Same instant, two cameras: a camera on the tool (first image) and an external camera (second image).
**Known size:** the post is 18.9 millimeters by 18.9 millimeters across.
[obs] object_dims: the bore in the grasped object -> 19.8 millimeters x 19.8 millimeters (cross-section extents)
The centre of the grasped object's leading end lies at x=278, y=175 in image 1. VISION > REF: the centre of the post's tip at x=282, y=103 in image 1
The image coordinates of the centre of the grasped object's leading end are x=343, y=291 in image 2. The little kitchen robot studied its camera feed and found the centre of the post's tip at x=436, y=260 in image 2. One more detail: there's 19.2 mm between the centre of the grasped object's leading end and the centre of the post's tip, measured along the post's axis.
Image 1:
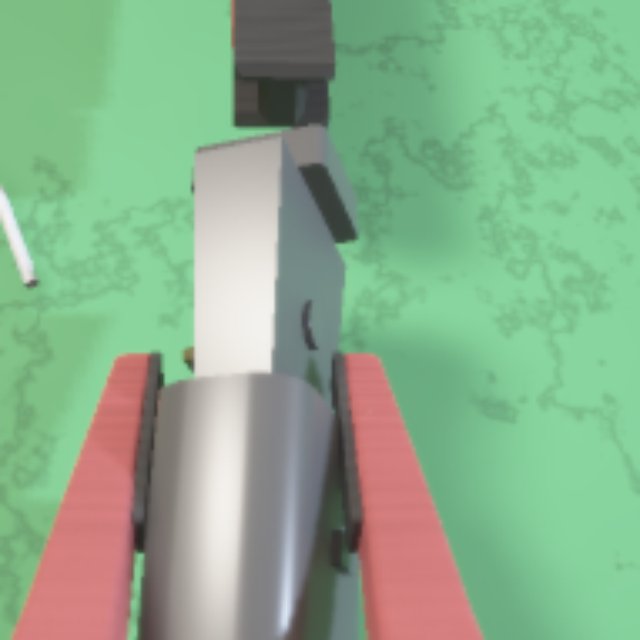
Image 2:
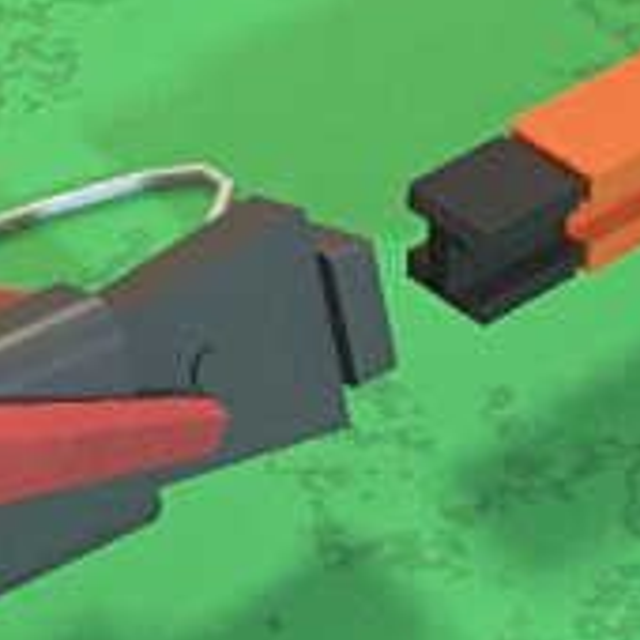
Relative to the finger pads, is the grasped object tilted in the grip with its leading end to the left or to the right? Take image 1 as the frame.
Right
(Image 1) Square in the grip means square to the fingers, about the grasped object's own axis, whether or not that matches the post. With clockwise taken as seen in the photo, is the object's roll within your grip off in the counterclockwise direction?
Yes
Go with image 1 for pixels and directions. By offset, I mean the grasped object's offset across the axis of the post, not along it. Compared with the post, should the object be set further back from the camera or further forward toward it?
Further back
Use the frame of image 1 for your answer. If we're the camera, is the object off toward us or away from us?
toward us
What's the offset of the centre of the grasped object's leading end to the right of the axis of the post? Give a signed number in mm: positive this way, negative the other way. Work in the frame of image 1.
-1.1
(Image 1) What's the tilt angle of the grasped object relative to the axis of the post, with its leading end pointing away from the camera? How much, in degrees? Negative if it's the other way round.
+1
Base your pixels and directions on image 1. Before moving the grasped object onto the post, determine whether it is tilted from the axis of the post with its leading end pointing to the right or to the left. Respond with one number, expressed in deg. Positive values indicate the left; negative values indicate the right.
-3
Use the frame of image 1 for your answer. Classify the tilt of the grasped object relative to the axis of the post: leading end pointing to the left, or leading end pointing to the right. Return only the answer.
Right
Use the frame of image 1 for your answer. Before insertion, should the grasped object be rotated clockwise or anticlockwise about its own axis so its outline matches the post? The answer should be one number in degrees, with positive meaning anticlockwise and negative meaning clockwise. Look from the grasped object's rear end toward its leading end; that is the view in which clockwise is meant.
-20
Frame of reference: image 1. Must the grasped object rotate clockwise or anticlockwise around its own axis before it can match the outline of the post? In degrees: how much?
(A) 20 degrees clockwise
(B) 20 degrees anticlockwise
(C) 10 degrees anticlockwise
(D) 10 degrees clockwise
A
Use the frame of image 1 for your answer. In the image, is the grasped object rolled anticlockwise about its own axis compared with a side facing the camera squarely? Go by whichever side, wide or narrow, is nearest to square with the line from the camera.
Yes
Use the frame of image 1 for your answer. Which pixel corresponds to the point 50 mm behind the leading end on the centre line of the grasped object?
x=266, y=444
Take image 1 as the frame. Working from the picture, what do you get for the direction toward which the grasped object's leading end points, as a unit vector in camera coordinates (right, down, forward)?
[0.05, -0.92, 0.39]
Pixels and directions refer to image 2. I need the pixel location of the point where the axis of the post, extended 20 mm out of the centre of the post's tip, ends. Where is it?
x=345, y=310
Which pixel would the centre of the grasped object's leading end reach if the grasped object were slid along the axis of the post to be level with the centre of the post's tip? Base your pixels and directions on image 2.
x=432, y=243
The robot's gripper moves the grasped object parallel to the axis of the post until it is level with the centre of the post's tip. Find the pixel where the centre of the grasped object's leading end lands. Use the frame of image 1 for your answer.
x=276, y=94
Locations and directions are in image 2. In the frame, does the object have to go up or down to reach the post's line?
It has to go down in the frame.
